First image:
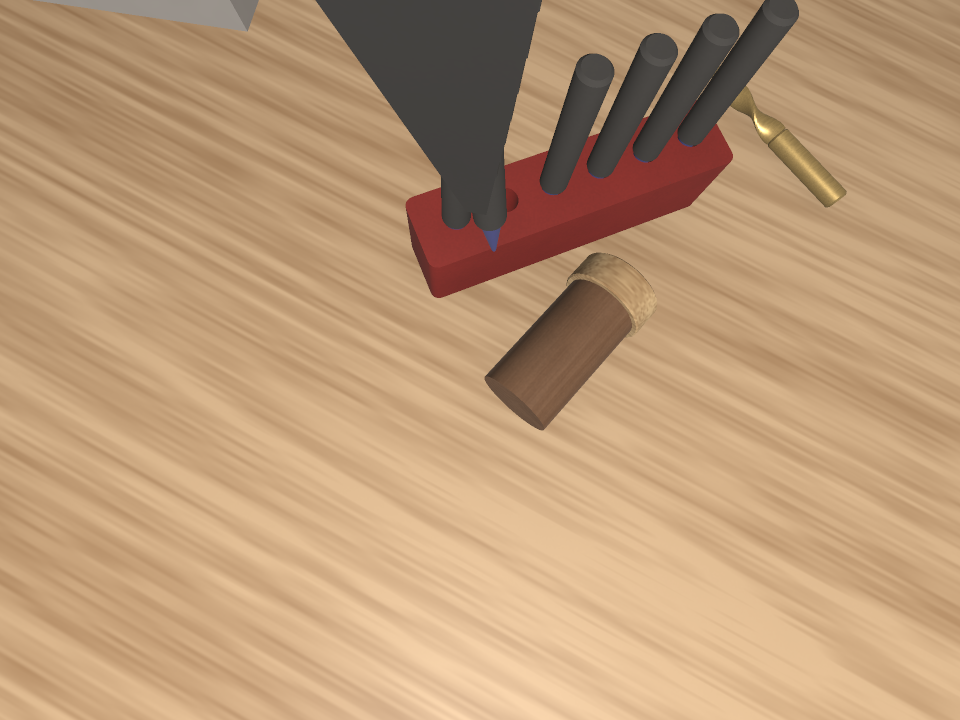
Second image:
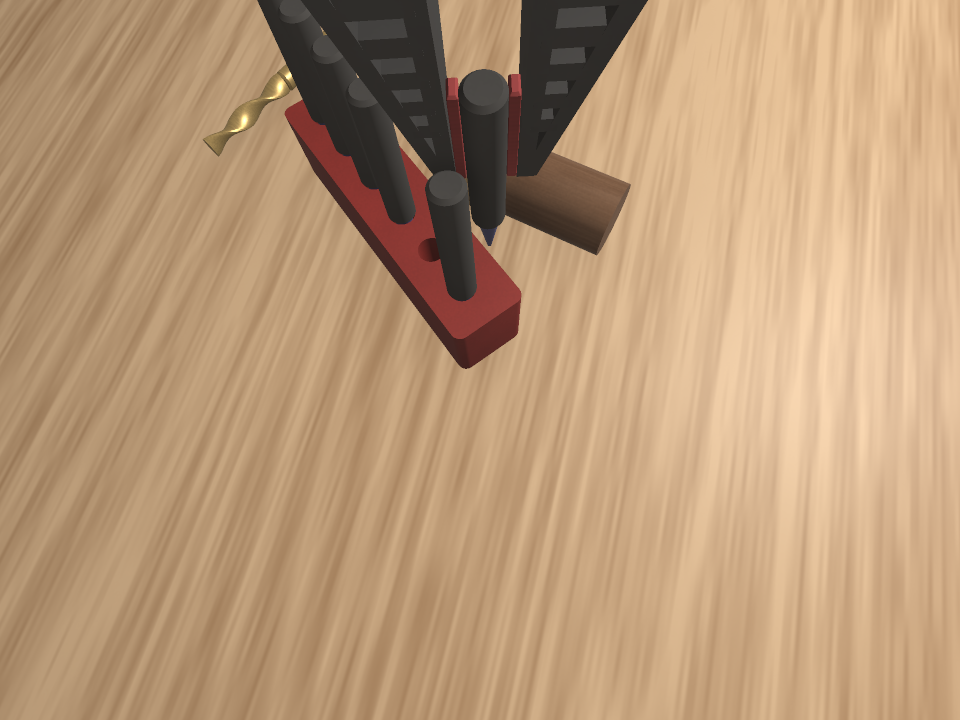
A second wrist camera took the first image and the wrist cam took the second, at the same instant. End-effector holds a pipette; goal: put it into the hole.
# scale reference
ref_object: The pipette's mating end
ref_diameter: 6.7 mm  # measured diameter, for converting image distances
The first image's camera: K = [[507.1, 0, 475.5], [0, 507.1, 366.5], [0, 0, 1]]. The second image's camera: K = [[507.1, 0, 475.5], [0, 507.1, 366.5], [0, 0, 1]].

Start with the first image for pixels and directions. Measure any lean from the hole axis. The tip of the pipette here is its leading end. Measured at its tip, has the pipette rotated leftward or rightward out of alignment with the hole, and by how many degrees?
Rightward, 8°
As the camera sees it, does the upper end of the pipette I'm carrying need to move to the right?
Yes
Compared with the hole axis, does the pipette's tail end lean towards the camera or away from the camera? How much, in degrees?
0°
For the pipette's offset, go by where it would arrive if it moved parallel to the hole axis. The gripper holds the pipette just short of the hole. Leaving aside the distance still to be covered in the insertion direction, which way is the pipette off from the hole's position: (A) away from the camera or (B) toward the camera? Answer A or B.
B
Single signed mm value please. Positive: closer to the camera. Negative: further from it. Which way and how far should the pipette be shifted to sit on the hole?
-17.9
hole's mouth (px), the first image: (505, 199)
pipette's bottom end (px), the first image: (493, 249)
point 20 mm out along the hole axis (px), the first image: (513, 162)
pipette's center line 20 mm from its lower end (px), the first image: (489, 215)
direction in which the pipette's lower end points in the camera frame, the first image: [0.09, 0.22, 0.97]
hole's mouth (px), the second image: (431, 249)
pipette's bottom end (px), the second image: (489, 244)
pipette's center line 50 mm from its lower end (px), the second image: (485, 144)
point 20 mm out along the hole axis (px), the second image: (421, 210)
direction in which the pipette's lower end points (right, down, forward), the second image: [0.04, 0.17, 0.98]
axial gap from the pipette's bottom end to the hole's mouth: 2.0 mm
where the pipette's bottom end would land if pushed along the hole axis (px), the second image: (489, 247)
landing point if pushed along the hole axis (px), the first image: (493, 252)
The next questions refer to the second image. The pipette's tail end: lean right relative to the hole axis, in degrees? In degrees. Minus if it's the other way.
-1
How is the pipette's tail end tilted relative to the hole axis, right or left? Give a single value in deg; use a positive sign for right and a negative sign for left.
-1
